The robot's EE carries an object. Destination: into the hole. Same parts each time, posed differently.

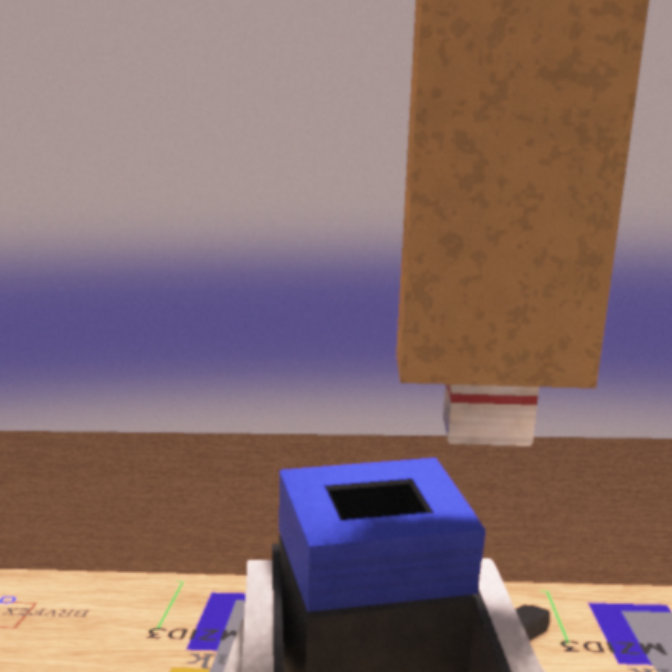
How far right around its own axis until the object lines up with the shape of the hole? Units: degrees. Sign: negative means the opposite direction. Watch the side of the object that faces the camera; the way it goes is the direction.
14
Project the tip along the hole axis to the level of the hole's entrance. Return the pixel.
(476, 517)

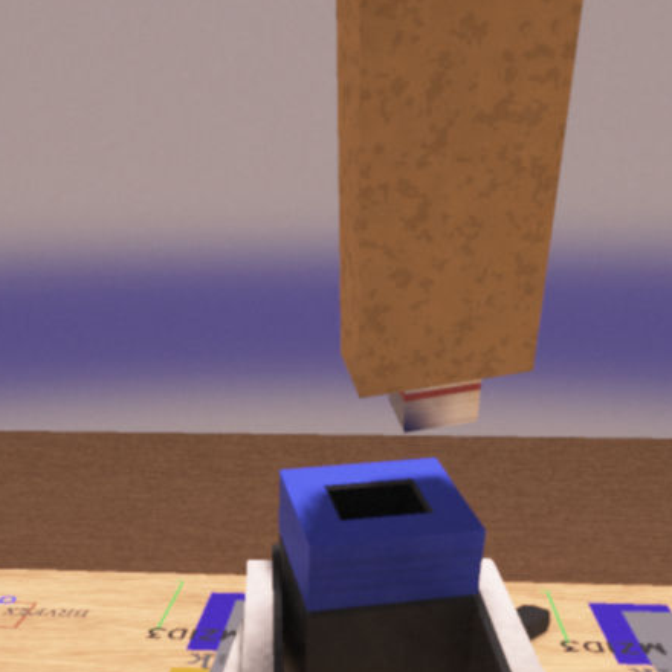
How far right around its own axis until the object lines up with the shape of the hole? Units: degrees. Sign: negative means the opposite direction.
0
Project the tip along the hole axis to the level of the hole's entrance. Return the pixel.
(426, 477)
